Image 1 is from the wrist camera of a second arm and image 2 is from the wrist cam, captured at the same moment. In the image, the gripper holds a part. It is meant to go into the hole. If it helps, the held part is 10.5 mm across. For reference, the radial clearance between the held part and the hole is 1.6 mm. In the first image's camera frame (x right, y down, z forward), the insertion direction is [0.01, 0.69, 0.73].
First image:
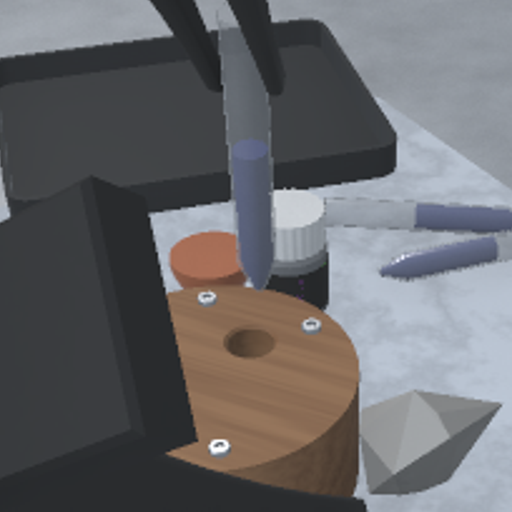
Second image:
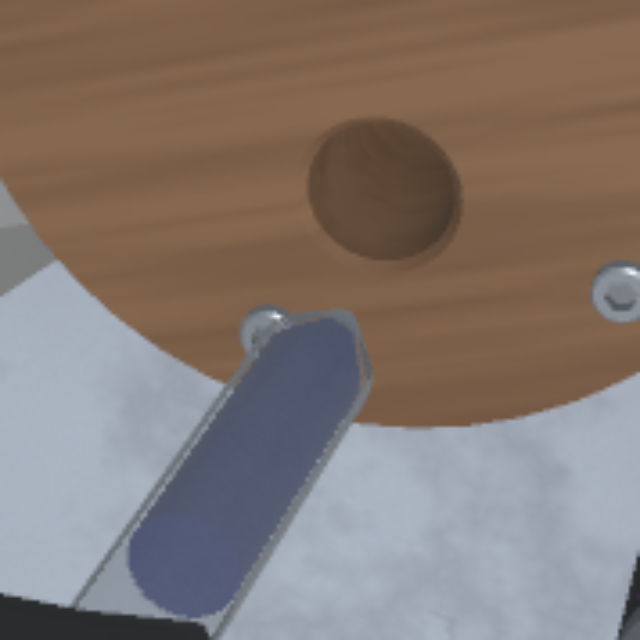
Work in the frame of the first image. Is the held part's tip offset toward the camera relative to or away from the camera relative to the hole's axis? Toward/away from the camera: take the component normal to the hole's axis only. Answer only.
Away
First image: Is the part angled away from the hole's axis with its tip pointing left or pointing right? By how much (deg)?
Left, 0.2°
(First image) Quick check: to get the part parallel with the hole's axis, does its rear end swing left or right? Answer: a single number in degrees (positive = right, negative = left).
-0.2
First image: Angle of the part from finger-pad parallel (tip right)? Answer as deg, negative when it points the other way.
-2.8
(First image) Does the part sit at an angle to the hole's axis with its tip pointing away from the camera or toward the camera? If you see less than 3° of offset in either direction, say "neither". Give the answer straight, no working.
Away
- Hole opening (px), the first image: (250, 341)
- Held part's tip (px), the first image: (259, 289)
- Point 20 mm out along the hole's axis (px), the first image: (245, 281)
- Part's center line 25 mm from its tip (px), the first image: (254, 213)
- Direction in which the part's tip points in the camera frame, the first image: [0.00, 0.62, 0.78]
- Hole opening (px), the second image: (378, 196)
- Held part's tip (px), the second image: (342, 323)
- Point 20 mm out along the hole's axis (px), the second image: (329, 300)
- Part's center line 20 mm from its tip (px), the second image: (275, 425)
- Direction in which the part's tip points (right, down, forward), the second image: [0.34, -0.52, 0.79]
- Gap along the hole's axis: 14.7 mm
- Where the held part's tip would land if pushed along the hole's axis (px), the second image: (377, 246)
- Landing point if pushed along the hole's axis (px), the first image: (262, 332)
